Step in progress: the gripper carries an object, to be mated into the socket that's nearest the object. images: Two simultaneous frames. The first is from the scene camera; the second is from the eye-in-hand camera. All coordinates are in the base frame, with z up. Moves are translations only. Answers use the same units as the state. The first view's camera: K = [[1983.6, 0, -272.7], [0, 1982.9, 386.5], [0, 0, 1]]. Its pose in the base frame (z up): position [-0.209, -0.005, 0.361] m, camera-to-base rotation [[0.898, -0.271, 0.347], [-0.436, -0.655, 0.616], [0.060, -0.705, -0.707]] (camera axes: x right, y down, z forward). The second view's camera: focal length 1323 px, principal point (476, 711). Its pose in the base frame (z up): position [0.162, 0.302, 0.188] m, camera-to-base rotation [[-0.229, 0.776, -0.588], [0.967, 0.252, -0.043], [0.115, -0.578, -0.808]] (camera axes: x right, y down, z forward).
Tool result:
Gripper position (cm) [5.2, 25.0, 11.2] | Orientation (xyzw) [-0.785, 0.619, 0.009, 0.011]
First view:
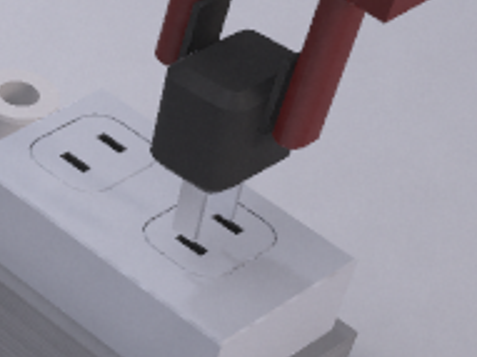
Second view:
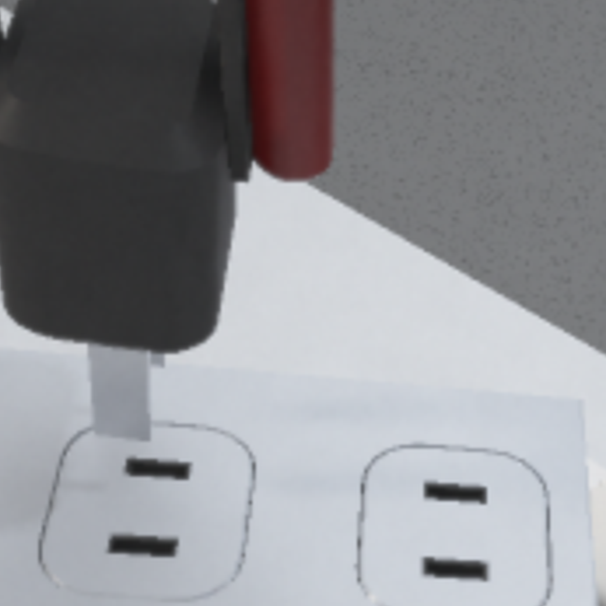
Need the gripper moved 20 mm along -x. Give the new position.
[3.2, 25.0, 11.2]
